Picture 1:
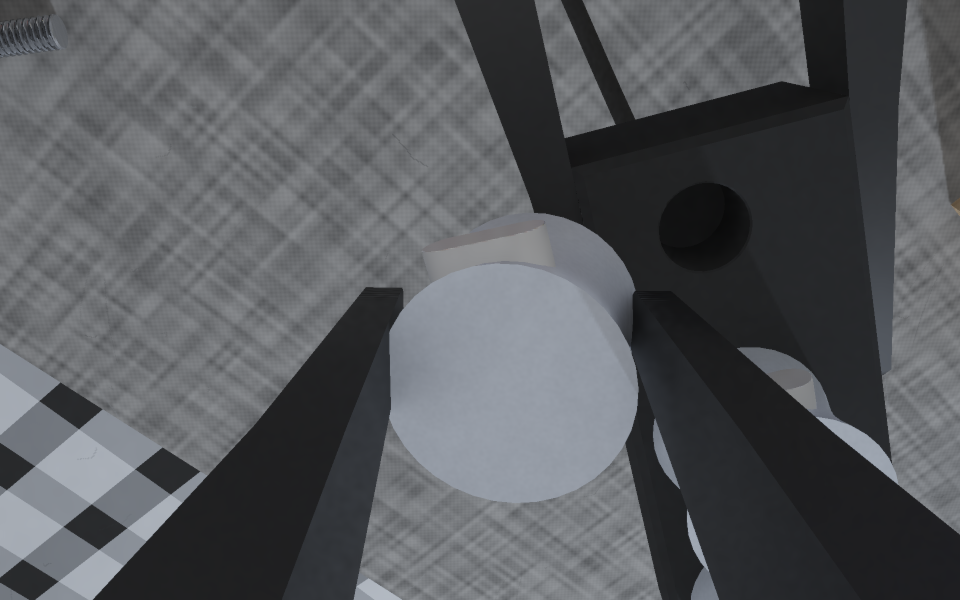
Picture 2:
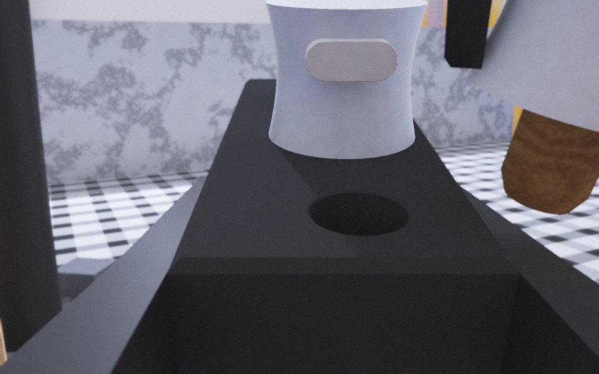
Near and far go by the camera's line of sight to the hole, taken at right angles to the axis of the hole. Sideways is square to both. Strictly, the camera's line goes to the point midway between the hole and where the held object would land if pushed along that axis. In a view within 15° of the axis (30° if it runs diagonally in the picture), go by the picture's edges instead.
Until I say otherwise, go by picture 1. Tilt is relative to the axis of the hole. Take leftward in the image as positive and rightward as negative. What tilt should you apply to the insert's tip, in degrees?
9°

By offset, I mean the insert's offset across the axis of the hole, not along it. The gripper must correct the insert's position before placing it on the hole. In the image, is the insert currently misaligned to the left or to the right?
To the left
